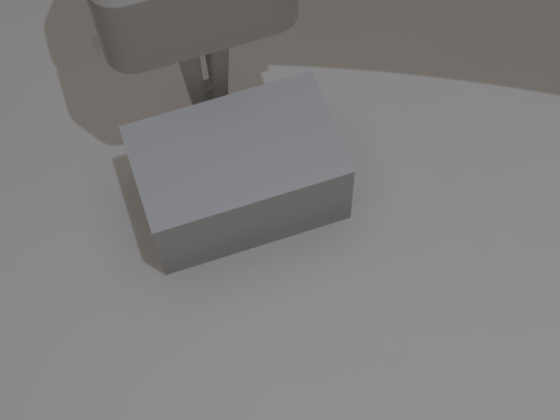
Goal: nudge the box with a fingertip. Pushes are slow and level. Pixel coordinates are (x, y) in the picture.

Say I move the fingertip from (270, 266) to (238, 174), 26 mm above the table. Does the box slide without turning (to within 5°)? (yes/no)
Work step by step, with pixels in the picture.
In the picture, it goes mostly up.
The center of mass is at (238, 173).
The push's line passes through the center of mass.
Pushing up, through the center of mass, slides it with almost no turn.
Answer: yes
